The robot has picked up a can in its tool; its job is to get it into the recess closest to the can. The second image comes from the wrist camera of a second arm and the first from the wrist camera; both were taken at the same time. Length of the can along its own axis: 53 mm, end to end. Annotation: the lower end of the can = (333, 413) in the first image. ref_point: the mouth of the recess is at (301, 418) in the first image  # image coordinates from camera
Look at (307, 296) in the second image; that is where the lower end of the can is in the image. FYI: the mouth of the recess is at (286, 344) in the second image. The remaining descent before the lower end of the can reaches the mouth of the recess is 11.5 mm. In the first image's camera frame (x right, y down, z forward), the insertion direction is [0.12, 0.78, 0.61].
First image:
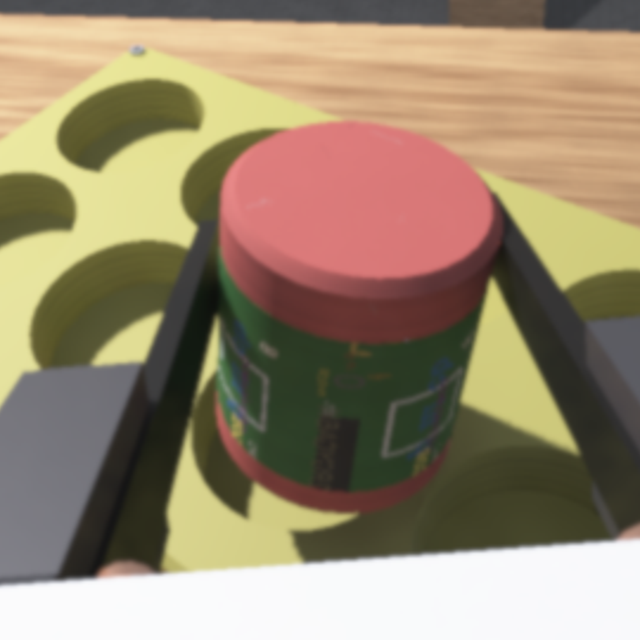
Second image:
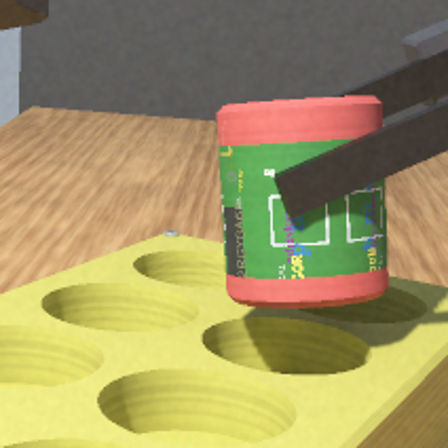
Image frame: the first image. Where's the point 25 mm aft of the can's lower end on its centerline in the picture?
(345, 318)
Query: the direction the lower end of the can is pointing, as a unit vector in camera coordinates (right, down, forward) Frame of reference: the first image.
[-0.06, 0.84, 0.53]
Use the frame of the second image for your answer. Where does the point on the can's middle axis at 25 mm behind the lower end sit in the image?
(303, 206)
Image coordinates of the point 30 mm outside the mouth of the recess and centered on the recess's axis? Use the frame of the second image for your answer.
(296, 237)
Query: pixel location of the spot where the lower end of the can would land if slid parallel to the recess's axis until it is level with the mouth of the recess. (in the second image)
(303, 335)
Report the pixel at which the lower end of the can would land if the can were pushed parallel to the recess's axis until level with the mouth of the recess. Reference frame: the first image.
(338, 446)
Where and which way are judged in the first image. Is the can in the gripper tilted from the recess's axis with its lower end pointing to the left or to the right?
left
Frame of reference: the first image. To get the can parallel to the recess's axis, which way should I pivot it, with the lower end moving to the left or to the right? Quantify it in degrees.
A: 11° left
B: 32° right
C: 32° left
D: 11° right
D
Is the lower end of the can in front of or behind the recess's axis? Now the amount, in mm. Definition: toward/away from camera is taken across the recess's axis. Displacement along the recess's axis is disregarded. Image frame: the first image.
8 mm in front
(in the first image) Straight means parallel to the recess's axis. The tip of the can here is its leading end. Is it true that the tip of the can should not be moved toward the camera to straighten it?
Yes
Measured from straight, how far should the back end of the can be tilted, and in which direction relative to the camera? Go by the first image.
5°, toward the camera
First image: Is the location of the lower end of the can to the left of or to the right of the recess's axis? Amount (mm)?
6 mm right
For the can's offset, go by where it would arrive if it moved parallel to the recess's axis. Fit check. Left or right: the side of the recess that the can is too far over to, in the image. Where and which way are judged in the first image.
Right
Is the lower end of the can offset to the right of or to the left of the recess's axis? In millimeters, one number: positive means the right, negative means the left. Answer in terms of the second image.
4
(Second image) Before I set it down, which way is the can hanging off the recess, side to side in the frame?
Right
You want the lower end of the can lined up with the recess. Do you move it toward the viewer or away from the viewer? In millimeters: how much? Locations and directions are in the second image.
9 mm toward
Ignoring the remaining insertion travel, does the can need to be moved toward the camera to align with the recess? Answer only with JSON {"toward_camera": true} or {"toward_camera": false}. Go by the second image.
{"toward_camera": true}
